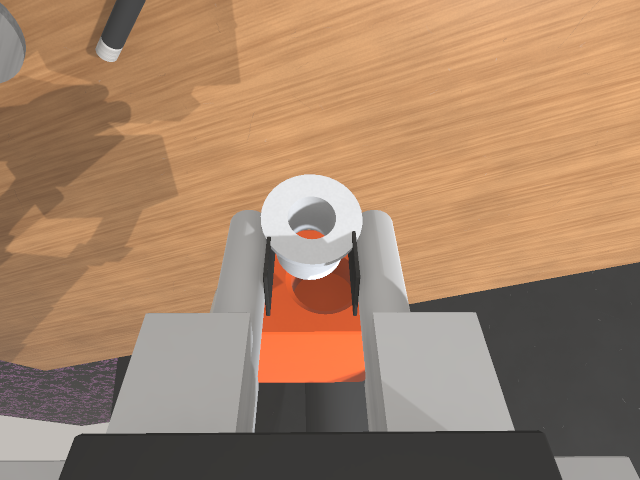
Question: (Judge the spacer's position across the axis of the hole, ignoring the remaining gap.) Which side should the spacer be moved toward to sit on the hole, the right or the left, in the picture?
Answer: right
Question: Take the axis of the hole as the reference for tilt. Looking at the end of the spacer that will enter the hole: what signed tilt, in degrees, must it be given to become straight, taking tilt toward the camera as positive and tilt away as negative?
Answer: 7°
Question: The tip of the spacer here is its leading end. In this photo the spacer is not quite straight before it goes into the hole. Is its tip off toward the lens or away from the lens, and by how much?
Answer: Away from the lens, 7°
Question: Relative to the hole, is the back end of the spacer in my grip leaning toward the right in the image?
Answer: Yes
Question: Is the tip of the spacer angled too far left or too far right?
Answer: Too far left
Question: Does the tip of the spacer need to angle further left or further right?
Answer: Further right
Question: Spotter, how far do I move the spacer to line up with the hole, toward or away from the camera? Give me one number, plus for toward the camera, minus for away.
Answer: +3.8 mm
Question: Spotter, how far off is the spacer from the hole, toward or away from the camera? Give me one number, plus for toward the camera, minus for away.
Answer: -3.8 mm
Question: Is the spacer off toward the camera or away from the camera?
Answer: away from the camera
